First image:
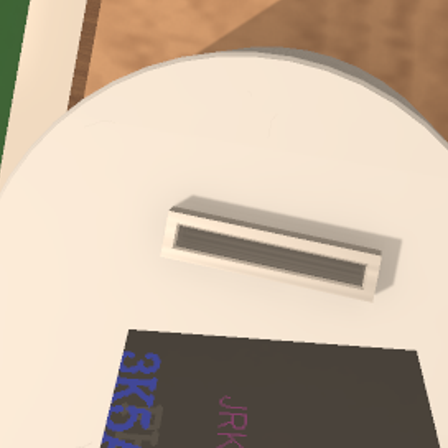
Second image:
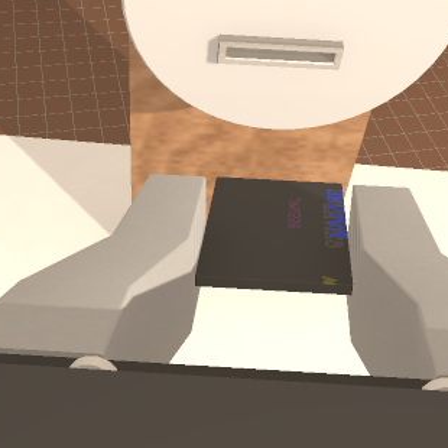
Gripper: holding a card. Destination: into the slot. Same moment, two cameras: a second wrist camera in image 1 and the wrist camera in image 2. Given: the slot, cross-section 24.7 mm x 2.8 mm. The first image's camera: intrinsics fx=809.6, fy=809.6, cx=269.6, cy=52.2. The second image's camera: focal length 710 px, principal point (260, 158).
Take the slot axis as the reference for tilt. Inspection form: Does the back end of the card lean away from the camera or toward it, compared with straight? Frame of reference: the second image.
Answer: The back end leans 20° toward the camera.

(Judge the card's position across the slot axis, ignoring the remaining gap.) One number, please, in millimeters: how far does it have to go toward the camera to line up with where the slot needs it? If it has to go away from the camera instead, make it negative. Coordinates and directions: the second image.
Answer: +2.2 mm

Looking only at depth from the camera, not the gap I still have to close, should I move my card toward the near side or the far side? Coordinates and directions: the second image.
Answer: Toward the near side.

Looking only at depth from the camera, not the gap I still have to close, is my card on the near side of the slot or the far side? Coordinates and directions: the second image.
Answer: It's on the far side.

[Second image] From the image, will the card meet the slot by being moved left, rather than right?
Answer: No

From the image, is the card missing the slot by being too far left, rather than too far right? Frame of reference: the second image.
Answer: Yes

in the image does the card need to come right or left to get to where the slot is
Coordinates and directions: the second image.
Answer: right

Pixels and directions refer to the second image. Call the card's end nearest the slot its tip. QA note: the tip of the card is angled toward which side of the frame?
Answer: Right

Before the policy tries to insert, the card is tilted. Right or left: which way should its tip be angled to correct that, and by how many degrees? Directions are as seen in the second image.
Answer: Left, 4 degrees

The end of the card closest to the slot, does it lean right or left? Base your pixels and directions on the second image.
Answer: It leans right.

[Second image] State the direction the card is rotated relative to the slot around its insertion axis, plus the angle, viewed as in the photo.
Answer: counterclockwise, 5°
